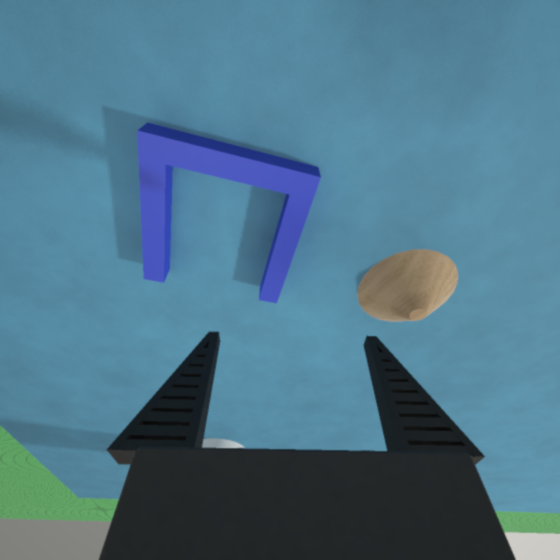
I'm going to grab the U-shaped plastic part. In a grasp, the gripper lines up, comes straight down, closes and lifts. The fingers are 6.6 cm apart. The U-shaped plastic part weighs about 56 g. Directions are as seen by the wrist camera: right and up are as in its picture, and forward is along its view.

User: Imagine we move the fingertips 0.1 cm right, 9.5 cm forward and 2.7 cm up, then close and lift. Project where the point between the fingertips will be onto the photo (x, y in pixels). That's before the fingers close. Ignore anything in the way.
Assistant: (288, 279)

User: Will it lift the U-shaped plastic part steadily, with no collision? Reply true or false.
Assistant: true

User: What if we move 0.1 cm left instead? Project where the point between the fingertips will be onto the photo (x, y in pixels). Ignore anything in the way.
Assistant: (291, 338)

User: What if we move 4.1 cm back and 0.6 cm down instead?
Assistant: (297, 381)

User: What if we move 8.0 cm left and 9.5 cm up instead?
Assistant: (116, 128)

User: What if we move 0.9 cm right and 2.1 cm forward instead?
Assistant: (308, 330)
